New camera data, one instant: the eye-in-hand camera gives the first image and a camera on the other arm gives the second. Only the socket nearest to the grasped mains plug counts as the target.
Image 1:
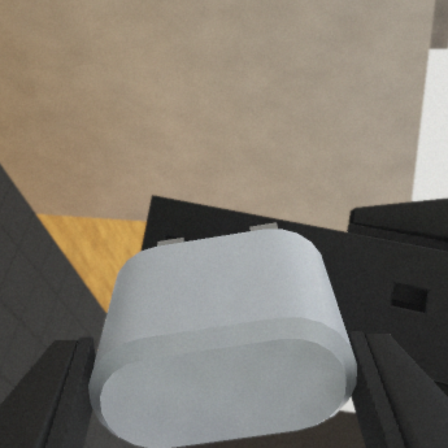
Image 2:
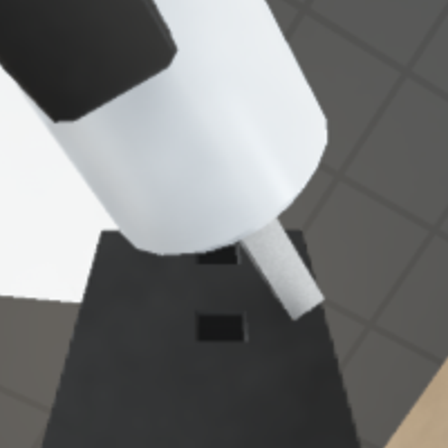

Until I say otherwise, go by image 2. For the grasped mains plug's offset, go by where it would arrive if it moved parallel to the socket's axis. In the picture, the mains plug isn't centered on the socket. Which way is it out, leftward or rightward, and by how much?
Rightward, 4.6 mm
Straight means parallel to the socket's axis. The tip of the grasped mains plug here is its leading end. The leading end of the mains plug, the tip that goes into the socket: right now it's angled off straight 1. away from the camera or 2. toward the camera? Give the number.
1
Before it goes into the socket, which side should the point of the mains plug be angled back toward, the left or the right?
It should be angled back toward the left.
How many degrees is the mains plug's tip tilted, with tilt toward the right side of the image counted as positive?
26°
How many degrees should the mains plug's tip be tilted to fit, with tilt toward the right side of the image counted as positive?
-26°
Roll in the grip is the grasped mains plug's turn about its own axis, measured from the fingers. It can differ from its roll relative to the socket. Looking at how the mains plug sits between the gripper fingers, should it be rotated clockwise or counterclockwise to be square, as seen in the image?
Clockwise
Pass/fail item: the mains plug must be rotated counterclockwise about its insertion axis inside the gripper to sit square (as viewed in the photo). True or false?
False
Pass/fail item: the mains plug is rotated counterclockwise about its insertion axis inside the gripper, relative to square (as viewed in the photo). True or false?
True
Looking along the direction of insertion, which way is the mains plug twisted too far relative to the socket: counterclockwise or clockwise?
counterclockwise
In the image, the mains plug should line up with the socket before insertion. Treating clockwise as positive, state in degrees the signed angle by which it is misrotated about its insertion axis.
-18°
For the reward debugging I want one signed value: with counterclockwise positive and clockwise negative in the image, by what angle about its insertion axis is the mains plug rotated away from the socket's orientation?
18°
